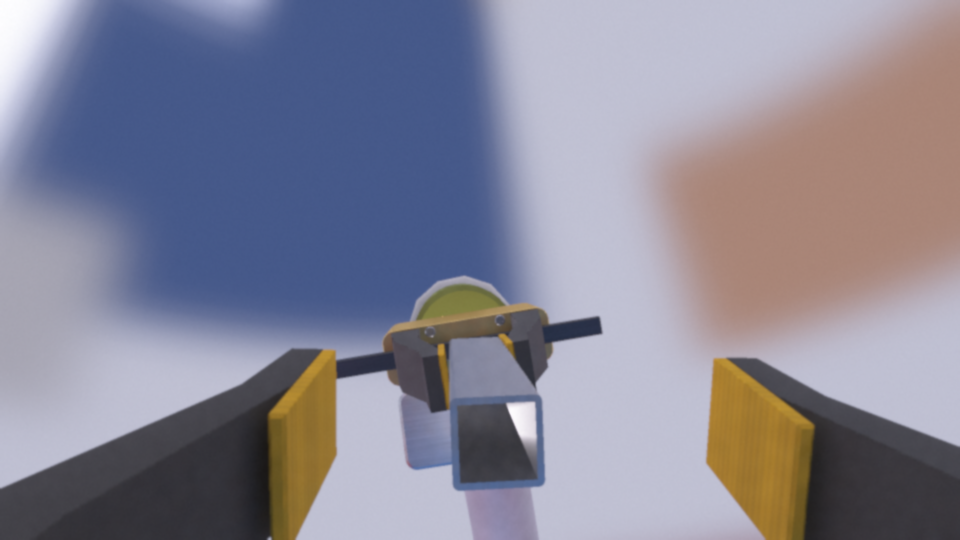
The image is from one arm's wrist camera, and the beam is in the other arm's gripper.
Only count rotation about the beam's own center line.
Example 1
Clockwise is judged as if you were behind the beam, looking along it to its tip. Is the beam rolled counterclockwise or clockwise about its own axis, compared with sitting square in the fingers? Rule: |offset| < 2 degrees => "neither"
counterclockwise
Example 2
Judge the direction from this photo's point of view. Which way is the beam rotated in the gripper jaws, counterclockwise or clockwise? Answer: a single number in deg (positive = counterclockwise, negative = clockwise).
-7
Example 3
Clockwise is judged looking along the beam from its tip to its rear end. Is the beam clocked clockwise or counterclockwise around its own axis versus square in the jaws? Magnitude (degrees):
clockwise, 7 degrees
